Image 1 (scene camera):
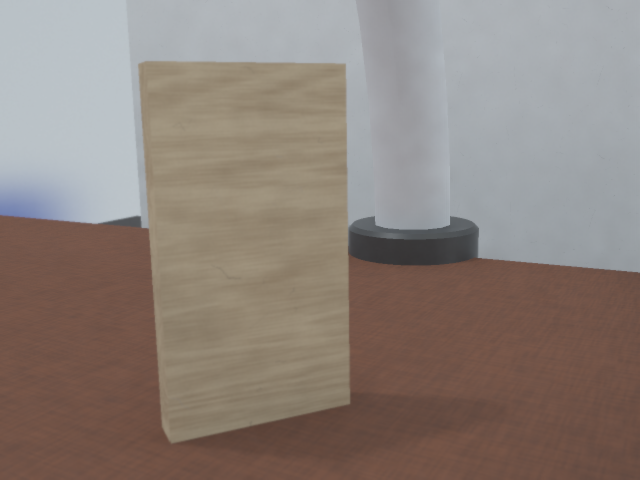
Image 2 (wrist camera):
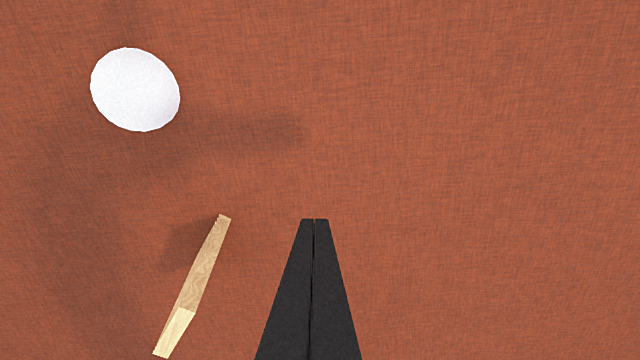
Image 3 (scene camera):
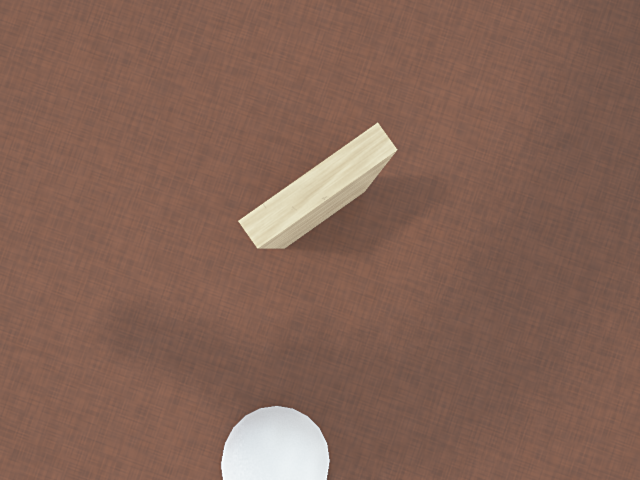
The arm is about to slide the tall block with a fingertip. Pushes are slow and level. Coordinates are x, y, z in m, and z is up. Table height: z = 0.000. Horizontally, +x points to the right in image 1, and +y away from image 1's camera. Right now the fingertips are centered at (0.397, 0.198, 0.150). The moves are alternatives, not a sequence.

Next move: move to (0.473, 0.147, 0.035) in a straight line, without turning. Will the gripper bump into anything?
No.

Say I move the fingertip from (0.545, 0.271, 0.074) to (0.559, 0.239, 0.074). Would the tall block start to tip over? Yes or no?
Yes

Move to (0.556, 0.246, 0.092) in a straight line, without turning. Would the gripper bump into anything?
Yes.

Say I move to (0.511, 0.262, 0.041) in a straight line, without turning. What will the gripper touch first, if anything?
Nothing
